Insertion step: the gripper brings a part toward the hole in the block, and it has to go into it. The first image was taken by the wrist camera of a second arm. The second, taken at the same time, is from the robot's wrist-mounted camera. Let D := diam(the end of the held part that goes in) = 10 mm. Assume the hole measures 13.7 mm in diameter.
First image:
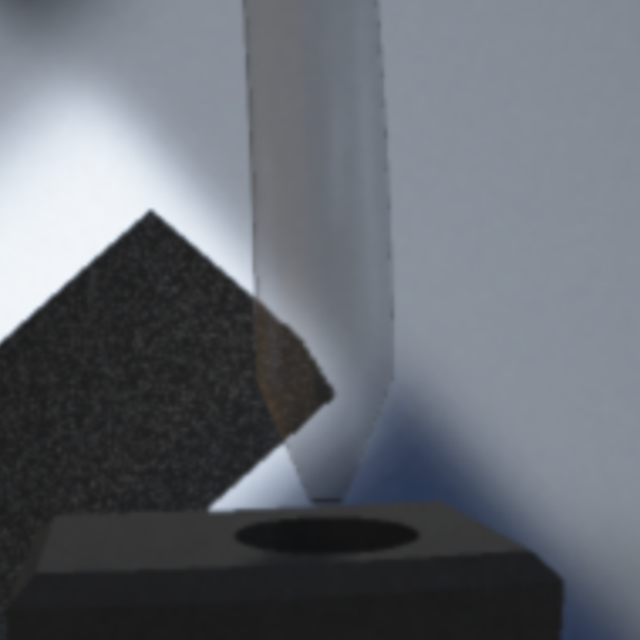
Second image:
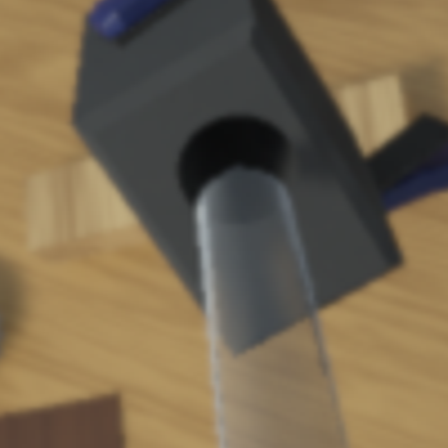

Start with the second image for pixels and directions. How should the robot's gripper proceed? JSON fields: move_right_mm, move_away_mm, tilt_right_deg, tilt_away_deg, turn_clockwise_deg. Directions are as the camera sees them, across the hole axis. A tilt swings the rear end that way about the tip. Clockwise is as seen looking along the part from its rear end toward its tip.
{"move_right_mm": 0.0, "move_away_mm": 0.0, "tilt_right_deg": 0, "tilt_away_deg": 0, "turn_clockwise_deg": 0}
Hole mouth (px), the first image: [326, 534]
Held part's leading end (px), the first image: [326, 501]
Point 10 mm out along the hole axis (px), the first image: [325, 397]
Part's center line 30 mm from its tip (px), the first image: [315, 88]
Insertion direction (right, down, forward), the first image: [0.03, 1.00, 0.07]
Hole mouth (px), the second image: [237, 170]
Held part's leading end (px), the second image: [239, 178]
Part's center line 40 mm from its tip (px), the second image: [271, 367]
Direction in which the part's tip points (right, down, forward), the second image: [-0.03, -0.40, 0.91]
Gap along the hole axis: 2 mm
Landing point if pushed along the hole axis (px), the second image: [237, 170]
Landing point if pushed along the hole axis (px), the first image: [326, 534]
